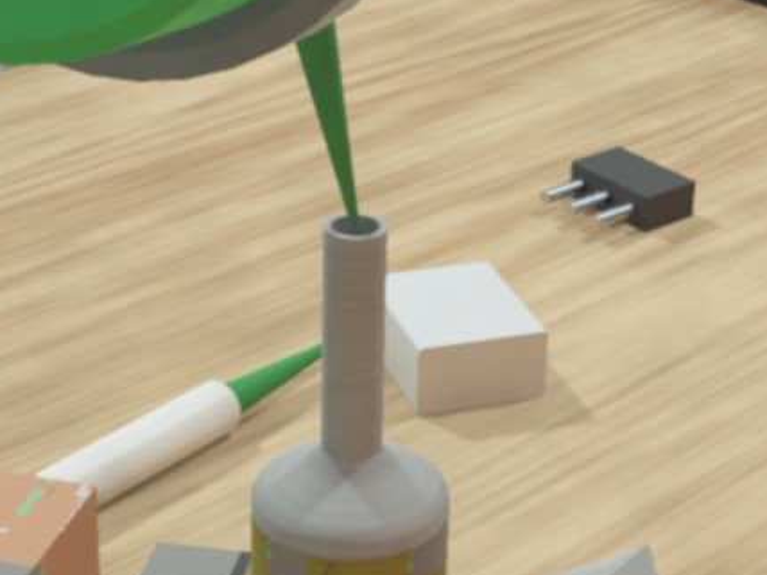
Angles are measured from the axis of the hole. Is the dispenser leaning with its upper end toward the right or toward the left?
Its upper end is leaning toward the left.
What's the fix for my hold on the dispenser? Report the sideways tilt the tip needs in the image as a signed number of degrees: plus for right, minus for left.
-11.6°
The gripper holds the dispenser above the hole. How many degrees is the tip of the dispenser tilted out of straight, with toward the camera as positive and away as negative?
-2.1°
